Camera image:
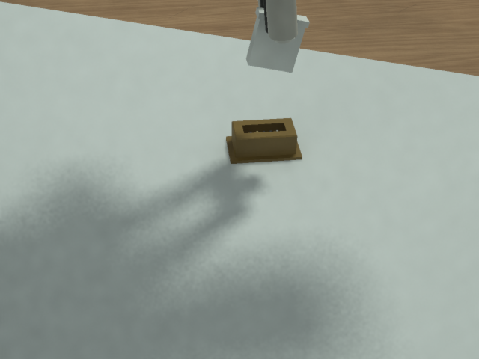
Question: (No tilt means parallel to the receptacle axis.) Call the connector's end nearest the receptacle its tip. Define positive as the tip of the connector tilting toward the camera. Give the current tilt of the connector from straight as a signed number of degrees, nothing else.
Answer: 7
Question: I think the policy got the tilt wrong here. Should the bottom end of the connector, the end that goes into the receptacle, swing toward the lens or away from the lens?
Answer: away
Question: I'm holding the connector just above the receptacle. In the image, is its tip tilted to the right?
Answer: No
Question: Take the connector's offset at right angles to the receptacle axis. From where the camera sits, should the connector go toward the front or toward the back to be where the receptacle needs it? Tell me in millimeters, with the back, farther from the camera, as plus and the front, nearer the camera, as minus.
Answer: +6 mm
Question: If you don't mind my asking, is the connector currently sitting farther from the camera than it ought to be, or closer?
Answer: closer
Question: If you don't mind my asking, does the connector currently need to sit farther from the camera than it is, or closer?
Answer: farther
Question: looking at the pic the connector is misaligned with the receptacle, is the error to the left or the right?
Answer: to the right
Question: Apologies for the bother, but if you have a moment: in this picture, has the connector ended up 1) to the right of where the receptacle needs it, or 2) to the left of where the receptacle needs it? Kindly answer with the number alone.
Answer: 1
